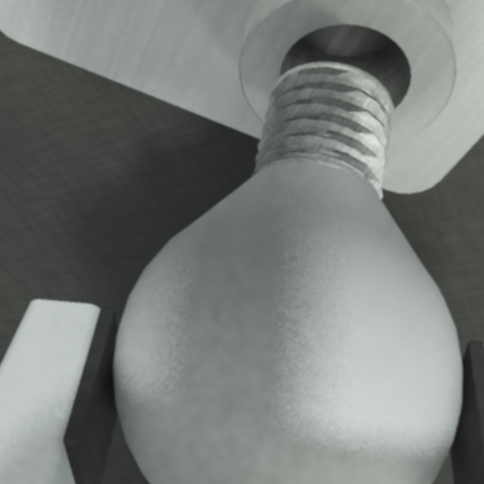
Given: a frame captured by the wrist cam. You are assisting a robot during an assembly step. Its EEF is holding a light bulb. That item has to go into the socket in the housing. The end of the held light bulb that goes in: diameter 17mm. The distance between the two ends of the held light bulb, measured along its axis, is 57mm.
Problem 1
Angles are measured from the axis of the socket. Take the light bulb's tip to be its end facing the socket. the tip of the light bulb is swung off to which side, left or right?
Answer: right
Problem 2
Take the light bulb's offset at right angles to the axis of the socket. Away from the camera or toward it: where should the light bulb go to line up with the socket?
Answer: Toward it
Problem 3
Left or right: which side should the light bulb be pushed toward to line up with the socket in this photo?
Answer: right
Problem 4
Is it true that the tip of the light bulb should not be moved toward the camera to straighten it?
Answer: Yes
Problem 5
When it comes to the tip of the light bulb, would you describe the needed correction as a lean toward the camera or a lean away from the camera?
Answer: Away
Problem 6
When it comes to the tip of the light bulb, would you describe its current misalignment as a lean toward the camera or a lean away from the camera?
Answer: Toward
